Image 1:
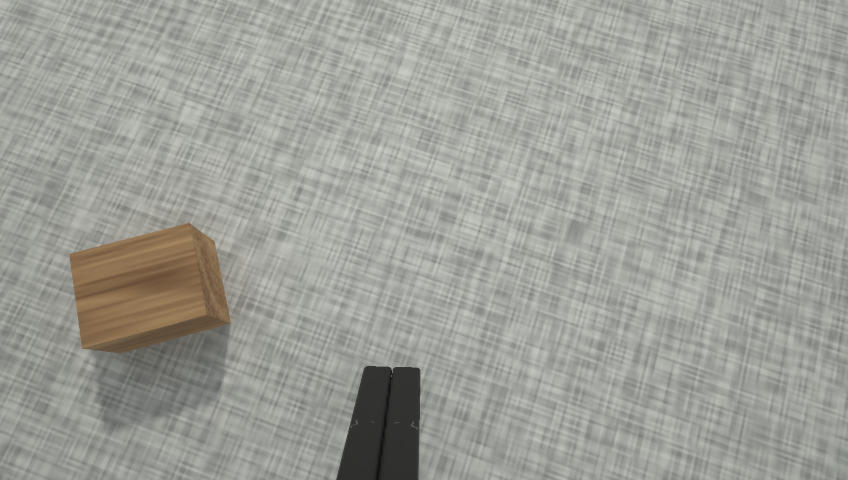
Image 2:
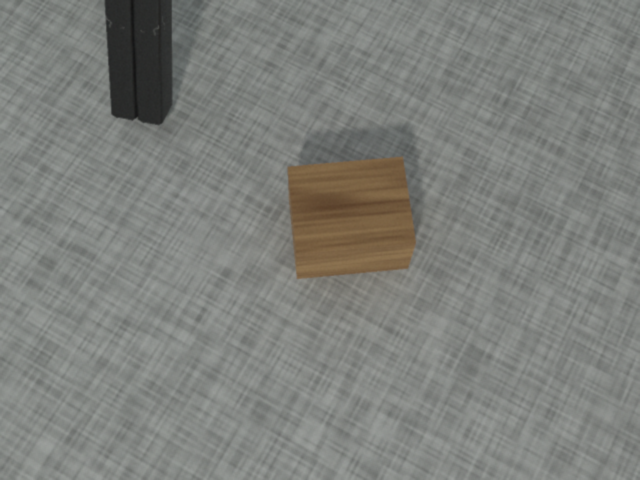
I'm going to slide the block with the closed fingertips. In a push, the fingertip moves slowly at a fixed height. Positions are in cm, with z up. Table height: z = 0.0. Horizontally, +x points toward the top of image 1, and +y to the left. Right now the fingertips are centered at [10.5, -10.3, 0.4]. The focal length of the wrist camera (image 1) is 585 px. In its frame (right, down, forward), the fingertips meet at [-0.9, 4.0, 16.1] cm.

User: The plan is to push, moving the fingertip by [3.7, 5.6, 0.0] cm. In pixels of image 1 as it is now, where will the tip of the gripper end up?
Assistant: [202, 253]

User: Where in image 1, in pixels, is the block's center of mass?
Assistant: [154, 290]

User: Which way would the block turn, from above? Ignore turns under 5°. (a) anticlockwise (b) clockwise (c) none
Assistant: a

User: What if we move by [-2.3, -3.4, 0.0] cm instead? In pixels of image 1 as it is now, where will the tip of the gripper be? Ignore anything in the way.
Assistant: [517, 472]
